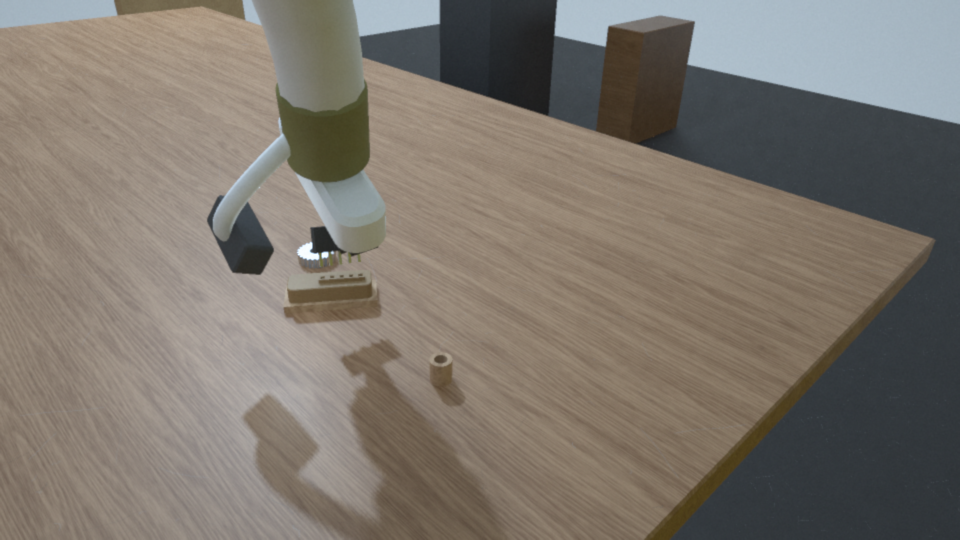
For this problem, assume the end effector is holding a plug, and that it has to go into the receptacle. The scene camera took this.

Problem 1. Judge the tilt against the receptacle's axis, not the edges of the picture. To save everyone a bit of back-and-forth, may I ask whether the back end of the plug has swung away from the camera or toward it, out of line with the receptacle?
Away
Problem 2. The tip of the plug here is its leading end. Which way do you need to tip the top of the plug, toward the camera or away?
toward
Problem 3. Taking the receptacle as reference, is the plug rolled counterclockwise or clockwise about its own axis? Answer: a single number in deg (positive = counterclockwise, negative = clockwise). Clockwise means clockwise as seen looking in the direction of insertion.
22
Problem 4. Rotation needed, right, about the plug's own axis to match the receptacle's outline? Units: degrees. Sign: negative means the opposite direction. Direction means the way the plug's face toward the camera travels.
-22
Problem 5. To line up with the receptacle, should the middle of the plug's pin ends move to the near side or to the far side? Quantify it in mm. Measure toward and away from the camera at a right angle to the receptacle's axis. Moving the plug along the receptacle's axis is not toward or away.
20.0 mm to the far side
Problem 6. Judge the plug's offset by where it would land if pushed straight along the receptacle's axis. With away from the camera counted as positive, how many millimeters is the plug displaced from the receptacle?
-20.0 mm
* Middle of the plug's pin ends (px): [340, 264]
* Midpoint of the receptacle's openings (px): [341, 276]
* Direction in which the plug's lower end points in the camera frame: [0.07, 0.99, 0.12]
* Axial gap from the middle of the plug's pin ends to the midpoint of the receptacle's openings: 23.4 mm
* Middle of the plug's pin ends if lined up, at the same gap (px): [339, 252]
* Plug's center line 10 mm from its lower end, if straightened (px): [339, 253]
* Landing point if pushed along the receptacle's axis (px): [342, 288]
